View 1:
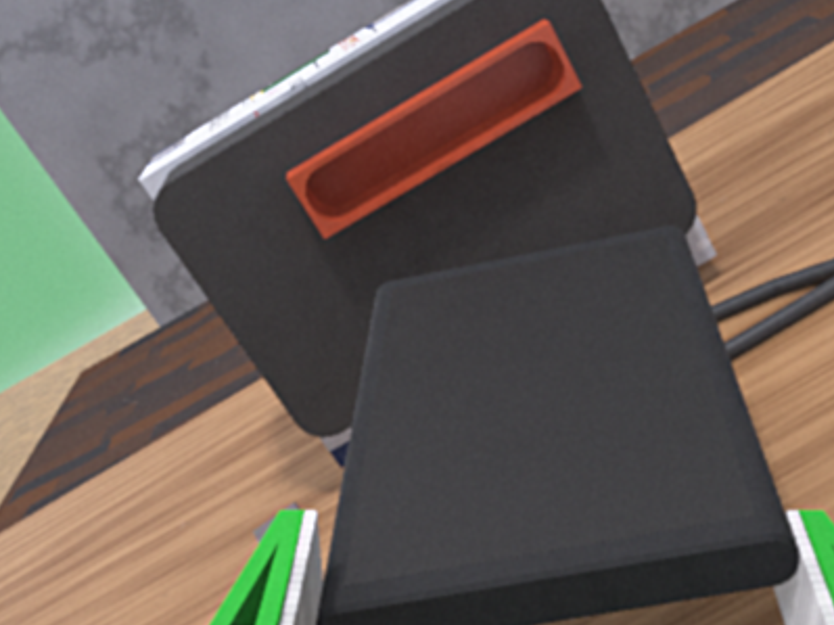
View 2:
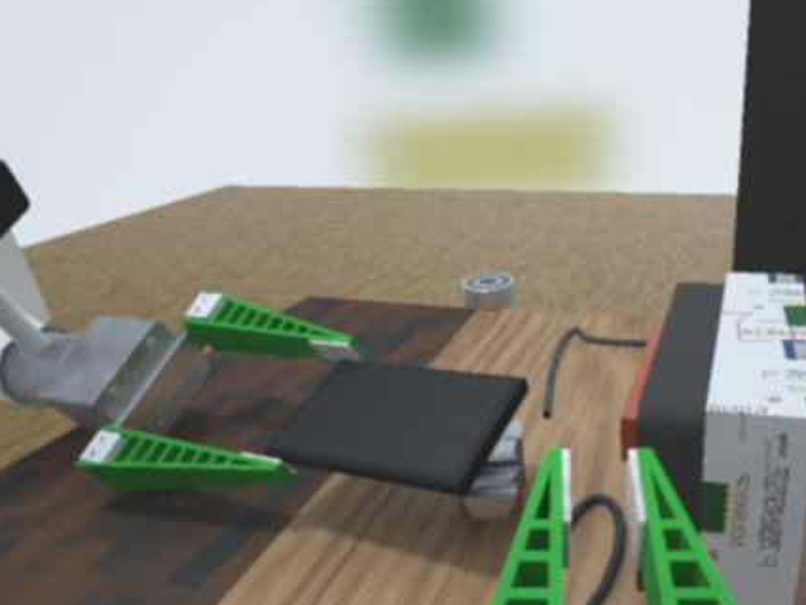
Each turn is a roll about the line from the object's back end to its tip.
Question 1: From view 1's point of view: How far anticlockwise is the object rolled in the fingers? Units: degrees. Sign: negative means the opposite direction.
+12
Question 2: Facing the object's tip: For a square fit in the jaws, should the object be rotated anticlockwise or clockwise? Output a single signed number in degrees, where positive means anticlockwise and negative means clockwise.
+12
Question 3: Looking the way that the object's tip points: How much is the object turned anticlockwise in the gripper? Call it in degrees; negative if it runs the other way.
+12
